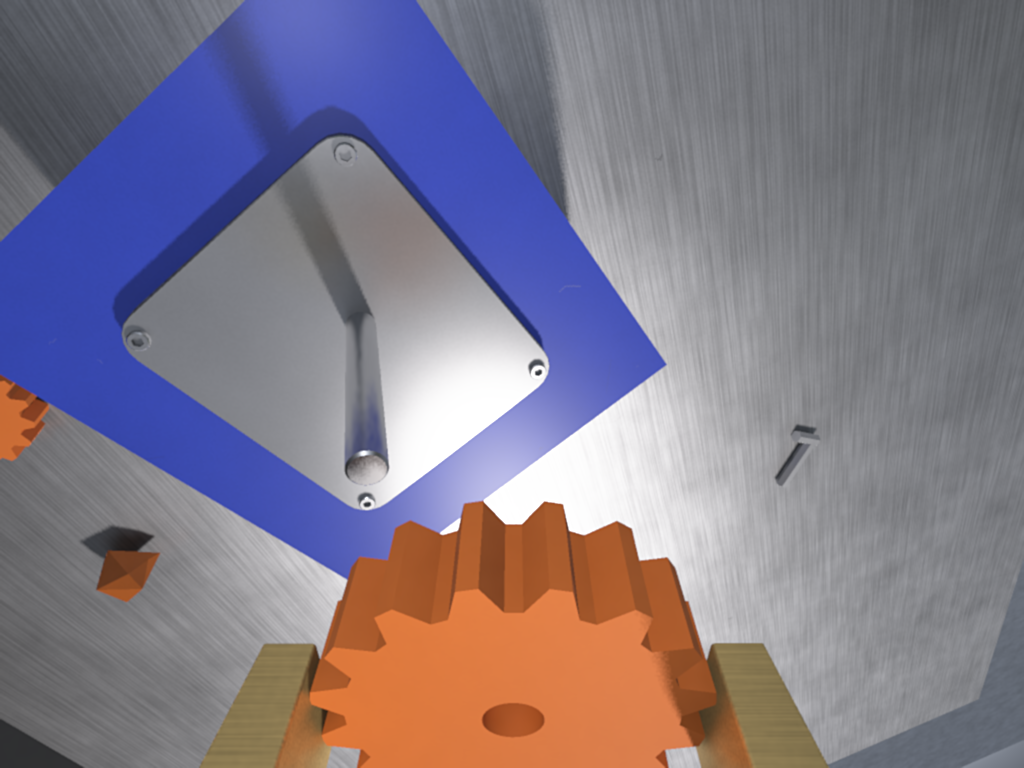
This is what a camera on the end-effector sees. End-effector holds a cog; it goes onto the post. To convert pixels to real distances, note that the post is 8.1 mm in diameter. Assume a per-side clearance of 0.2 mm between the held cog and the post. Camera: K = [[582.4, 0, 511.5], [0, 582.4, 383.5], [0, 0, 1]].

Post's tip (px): (367, 470)
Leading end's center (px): (513, 628)
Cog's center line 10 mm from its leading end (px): (513, 690)
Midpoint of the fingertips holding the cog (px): (513, 685)
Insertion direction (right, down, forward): [-0.23, -0.51, 0.83]
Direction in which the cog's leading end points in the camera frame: [0.00, -0.53, 0.85]
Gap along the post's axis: 31 mm
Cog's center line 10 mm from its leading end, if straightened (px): (529, 688)
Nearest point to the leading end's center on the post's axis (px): (373, 610)
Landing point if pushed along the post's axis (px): (476, 495)

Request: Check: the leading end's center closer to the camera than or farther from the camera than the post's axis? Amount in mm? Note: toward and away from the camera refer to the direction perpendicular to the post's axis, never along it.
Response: Farther, 11 mm

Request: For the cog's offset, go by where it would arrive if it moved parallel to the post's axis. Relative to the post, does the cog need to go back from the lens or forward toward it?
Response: Forward toward the lens, 11 mm.

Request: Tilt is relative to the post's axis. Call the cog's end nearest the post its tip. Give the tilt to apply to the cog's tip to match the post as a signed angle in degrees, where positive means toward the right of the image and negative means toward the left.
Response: -13.5°

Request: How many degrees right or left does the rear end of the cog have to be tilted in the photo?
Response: 13.5° right.
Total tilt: 13.5 deg
